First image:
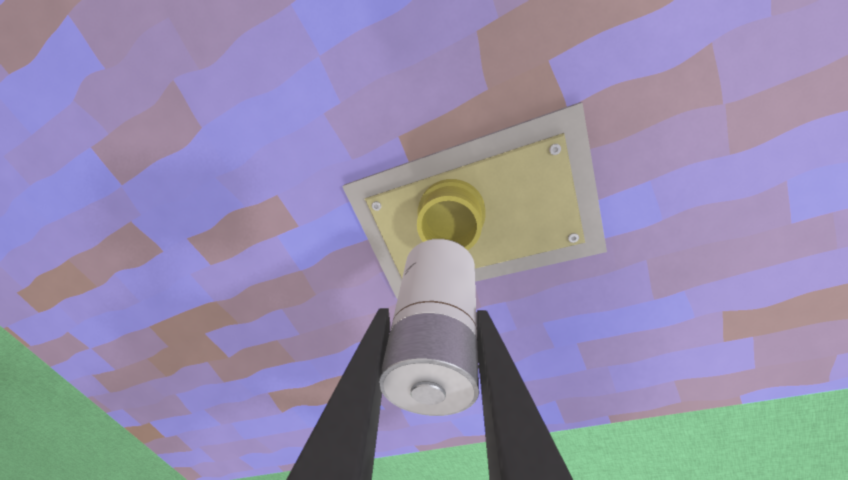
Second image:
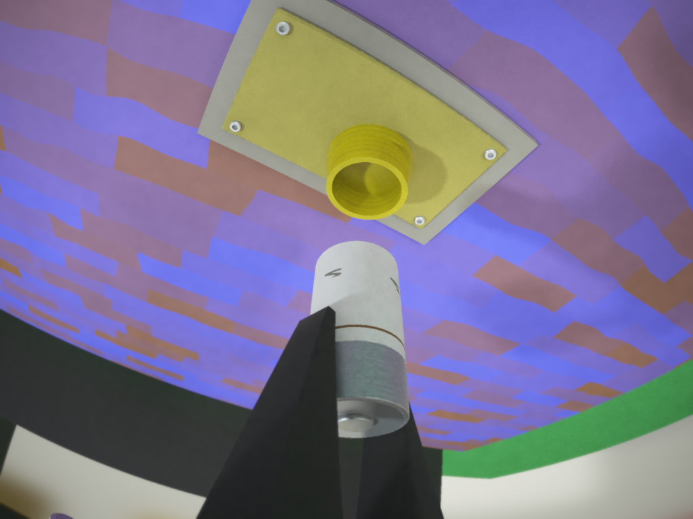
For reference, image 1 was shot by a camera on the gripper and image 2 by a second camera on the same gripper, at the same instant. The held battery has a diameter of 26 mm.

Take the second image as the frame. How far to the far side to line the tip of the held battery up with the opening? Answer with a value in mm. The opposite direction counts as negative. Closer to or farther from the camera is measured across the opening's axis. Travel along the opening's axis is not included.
-1.1
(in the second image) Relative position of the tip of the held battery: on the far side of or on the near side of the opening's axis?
far side
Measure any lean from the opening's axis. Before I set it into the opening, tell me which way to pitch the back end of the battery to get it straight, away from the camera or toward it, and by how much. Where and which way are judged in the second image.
Away from the camera by 7°
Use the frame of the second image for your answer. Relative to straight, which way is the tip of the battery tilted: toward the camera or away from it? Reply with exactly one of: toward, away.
away
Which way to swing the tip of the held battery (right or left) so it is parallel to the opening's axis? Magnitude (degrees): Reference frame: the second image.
right, 4°
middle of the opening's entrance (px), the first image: x=448, y=226
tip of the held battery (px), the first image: x=440, y=266
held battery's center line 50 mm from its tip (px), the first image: x=428, y=391
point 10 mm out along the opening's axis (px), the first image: x=447, y=236
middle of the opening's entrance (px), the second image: x=366, y=190
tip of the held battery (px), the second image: x=356, y=271
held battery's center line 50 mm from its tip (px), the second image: x=354, y=420
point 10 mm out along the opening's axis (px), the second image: x=364, y=208
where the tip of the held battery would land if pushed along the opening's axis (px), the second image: x=365, y=192
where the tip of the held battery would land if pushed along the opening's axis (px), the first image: x=447, y=224
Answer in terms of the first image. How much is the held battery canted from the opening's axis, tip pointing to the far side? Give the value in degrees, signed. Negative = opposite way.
-7
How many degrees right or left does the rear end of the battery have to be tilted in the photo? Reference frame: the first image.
3° left.
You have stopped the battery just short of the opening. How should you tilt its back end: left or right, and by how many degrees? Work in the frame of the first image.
Left, 3°
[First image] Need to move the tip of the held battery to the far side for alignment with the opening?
yes
